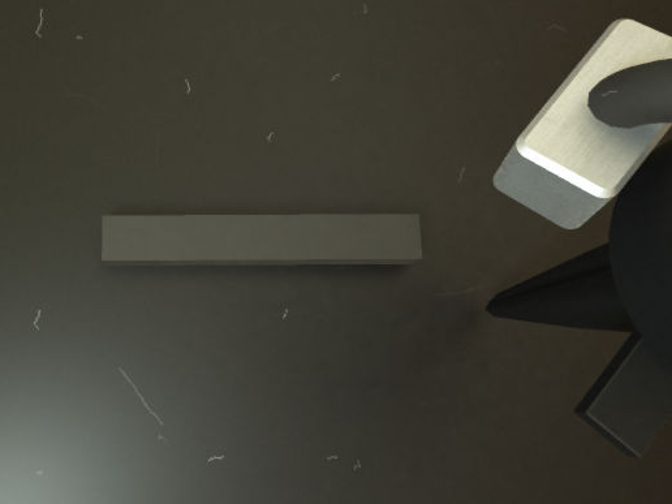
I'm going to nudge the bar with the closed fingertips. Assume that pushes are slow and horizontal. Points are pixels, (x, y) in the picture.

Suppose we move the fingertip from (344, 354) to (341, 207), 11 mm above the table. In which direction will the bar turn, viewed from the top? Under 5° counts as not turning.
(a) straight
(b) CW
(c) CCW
c
